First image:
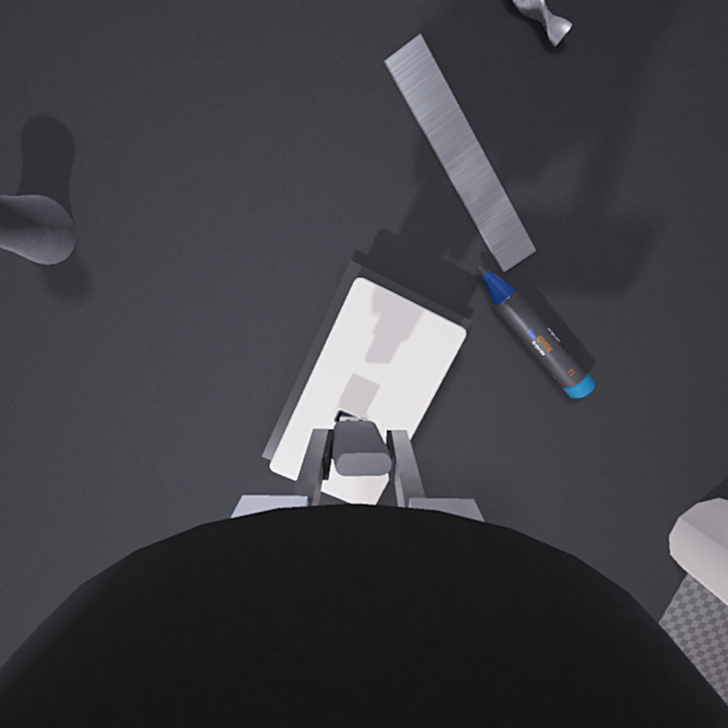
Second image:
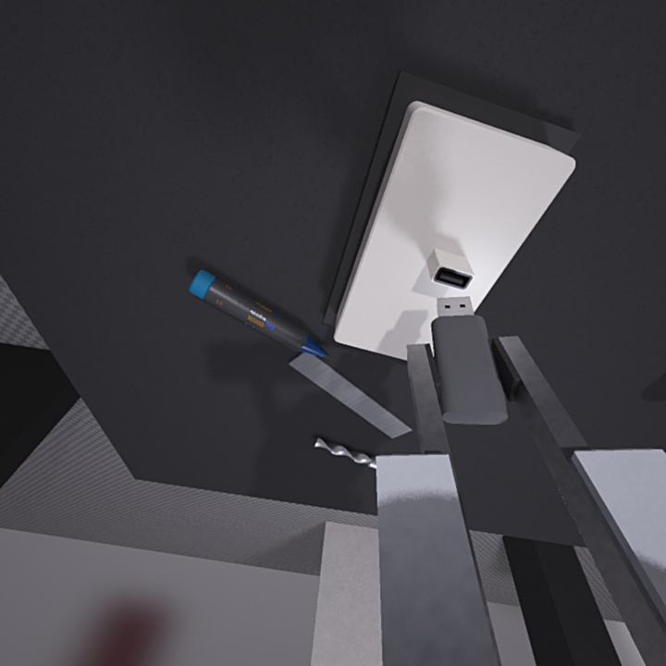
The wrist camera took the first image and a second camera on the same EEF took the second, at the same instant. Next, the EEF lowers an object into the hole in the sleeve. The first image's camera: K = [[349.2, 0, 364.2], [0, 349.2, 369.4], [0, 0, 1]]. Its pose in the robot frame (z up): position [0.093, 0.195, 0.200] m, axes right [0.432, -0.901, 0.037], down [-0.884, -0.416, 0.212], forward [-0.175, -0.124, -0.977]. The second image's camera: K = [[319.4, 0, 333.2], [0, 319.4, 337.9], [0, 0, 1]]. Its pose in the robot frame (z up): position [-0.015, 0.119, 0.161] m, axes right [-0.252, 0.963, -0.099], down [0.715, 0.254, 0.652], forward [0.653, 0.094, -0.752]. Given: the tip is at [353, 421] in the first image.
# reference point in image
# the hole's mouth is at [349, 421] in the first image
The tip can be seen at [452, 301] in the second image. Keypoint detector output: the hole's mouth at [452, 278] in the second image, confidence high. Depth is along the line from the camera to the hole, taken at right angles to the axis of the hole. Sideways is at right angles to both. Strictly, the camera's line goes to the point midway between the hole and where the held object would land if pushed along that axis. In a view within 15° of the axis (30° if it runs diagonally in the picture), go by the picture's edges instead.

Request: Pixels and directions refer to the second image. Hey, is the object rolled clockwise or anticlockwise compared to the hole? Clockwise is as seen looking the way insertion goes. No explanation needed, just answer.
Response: anticlockwise

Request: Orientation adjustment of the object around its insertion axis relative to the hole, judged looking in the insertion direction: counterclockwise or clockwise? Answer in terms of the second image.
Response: clockwise

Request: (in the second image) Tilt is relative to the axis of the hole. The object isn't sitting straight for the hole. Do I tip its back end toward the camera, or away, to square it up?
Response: Toward

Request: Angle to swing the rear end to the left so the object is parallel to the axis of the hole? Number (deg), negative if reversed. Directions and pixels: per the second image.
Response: -5

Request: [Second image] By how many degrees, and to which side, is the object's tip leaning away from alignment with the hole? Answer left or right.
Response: 5 degrees, right

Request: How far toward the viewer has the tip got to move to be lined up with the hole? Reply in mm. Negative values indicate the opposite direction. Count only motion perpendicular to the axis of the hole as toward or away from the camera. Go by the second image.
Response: 2.9

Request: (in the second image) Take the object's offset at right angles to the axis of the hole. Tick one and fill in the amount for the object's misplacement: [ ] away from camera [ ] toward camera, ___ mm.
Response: Away from camera, 2.9 mm
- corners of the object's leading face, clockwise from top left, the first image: [339, 417], [367, 416], [367, 426], [339, 427]
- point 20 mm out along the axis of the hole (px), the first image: [349, 438]
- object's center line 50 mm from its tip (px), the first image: [363, 464]
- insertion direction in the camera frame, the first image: [-0.04, -0.21, 0.98]
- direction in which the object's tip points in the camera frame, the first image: [-0.09, -0.11, 0.99]
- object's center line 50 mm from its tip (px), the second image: [474, 417]
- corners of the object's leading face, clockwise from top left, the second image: [436, 297], [470, 295], [468, 304], [436, 306]
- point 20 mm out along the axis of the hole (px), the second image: [463, 307]
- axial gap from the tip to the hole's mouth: 10.4 mm
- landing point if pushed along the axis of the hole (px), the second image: [448, 286]
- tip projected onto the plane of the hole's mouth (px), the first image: [353, 414]

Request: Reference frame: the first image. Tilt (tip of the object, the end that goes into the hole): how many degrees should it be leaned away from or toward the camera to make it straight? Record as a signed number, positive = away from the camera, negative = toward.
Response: -6°

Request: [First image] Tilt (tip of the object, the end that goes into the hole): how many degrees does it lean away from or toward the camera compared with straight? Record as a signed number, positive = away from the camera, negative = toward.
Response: 6°
